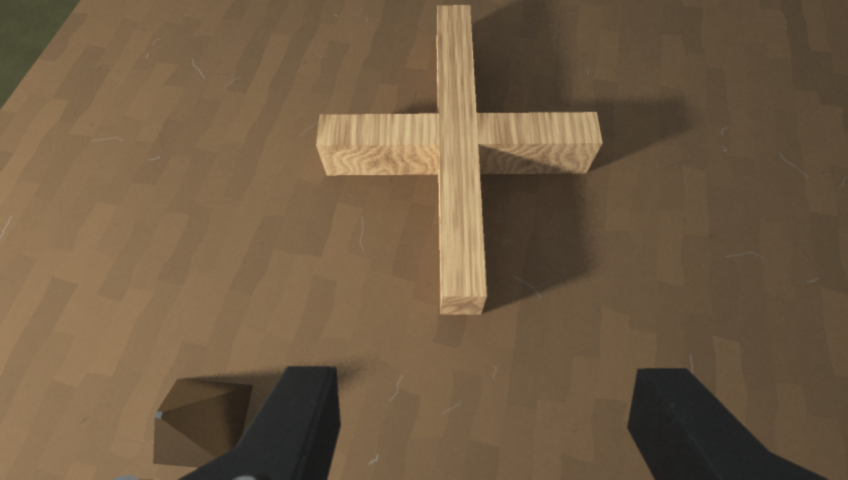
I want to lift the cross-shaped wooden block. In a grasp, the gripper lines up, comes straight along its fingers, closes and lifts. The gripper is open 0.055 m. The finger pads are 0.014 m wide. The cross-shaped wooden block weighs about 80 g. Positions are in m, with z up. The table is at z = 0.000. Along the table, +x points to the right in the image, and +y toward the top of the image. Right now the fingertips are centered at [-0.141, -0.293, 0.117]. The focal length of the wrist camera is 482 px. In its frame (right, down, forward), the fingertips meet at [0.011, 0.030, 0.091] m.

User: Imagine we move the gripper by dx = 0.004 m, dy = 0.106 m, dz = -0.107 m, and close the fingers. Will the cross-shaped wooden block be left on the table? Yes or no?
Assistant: No

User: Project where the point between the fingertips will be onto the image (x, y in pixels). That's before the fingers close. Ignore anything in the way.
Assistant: [459, 196]

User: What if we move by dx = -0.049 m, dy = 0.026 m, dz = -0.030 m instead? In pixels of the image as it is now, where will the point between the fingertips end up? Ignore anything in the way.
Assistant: [284, 311]
